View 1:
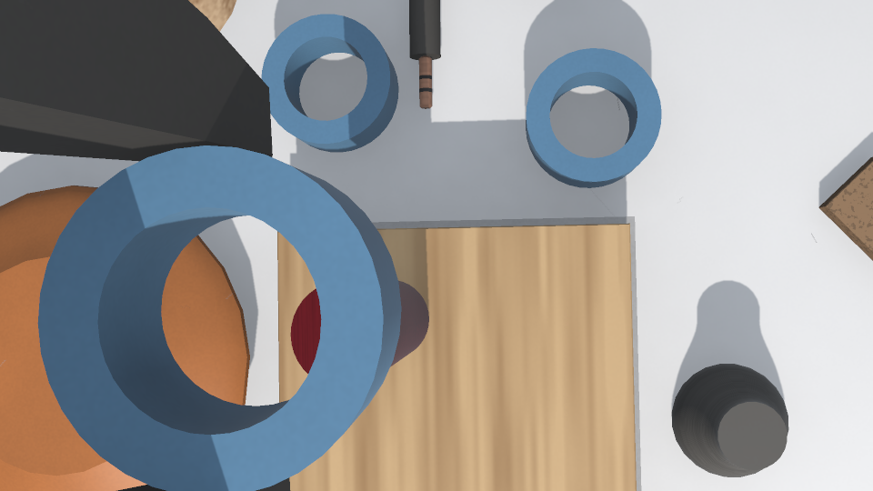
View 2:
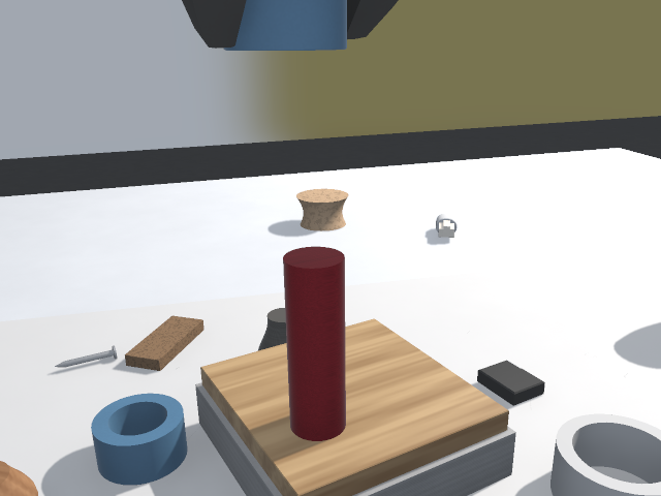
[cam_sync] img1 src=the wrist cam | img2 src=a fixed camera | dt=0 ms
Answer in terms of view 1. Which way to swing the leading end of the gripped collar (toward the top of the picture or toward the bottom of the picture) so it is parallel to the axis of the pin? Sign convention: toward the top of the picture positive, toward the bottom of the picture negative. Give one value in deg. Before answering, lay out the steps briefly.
Leading end at (254, 310)
10 mm back along its center line: (230, 315)
If it were straight, that would be at (228, 313)
The difference has a component of 2.2 px toward the bottom of the picture
At about 9.55 px/mm, that's 2.2 / 9.55 = 0.2 mm
Its back end leans asin(0.2 / 10) = 1° that way, so its leading end points toward the top of the picture
So: -1

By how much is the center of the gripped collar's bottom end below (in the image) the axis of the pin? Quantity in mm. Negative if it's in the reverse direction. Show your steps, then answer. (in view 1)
Leading end at (254, 310), pin at (343, 334)
Gap along the axis ≈ 62.5 mm
Pushed straight on, it lands at (350, 298)
Its miss has a component of 36.1 px toward the top of the picture
Scale that way ≈ 5.54 px/mm
Offset = 36.1 / 5.54 = 6.5 mm
So: -6.5

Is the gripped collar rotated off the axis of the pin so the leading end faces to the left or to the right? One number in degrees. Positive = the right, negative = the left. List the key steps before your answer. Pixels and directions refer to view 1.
Leading end at (254, 310)
10 mm back along its center line: (230, 315)
If it were straight, that would be at (228, 313)
The difference has a component of 2.2 px to the right
At about 9.31 px/mm, that's 2.2 / 9.31 = 0.2 mm
Its back end leans asin(0.2 / 10) = 1° that way, so its leading end points to the left
So: -1

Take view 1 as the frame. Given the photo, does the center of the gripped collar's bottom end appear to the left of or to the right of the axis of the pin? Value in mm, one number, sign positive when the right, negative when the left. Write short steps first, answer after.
Leading end at (254, 310), pin at (343, 334)
Gap along the axis ≈ 62.5 mm
Pushed straight on, it lands at (350, 298)
Its miss has a component of 6.9 px to the right
Scale that way ≈ 5.46 px/mm
Offset = 6.9 / 5.46 = 1.3 mm
So: +1.3
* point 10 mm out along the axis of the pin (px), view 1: (332, 337)
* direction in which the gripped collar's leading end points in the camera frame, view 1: [0.06, 0.01, 1.00]
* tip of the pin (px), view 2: (313, 257)
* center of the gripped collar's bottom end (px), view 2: (285, 49)
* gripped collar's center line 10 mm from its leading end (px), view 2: (284, 11)
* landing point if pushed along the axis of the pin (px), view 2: (293, 259)

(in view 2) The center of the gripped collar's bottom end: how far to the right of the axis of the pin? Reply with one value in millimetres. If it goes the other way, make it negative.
-6.4

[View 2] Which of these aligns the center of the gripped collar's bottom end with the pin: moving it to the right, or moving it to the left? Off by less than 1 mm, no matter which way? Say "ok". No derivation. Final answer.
right
